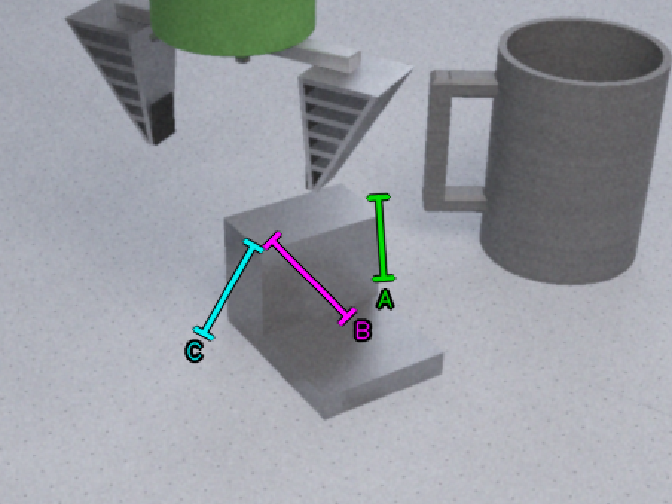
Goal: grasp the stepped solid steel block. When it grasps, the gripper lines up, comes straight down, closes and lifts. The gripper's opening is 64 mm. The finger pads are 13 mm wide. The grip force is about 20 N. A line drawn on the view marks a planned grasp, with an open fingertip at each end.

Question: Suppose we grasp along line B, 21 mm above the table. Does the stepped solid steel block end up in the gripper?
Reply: Yes.
